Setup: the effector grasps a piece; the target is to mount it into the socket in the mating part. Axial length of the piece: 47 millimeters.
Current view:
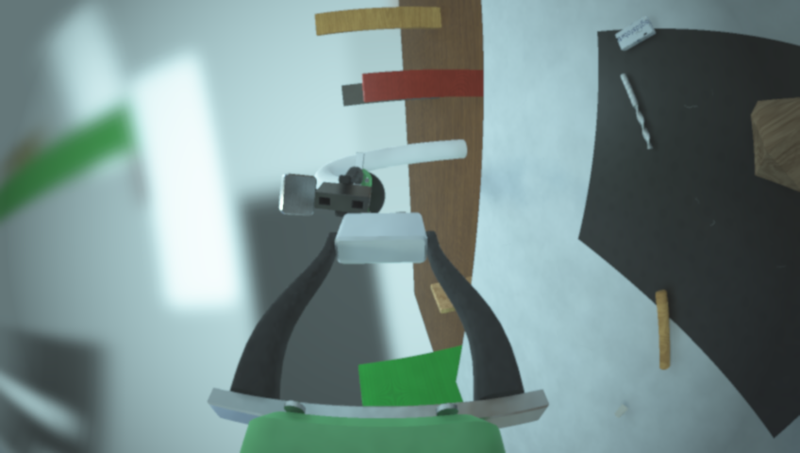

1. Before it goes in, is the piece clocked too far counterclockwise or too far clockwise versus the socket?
counterclockwise

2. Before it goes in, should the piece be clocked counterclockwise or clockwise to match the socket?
clockwise

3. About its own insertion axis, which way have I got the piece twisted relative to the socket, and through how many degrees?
Counterclockwise, through 8 degrees.

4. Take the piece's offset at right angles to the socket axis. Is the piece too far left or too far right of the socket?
right
